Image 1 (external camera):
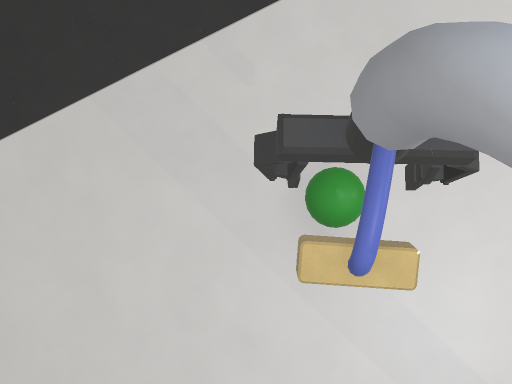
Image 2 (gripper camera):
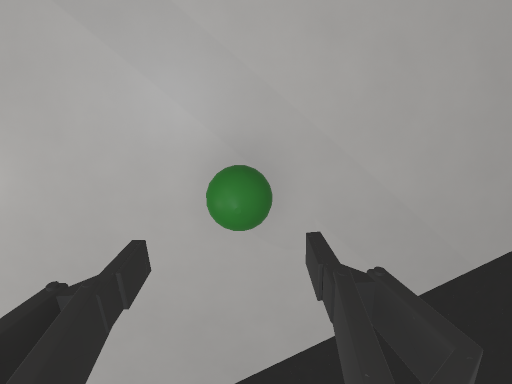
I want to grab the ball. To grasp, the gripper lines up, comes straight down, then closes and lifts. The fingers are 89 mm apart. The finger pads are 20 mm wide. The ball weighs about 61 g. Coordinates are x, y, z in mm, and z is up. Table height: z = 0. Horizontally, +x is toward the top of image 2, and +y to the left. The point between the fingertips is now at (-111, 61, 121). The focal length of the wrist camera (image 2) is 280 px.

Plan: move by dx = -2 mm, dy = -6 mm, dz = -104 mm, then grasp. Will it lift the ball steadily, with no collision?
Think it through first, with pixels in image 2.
Open fingertips: (195, 196) and (292, 192)
Their height above the table: 17 mm
Way in: clear.
The fingers overlap it by 41 mm from their tips.
Width at the pads: 57 mm
Once gripped, the pads press on it head-on.
Weight: about 61 g
Center of mass: (239, 198), 1 mm horizontally from the middle of where it's gripped
The pads can hold that.
Answer: Yes.
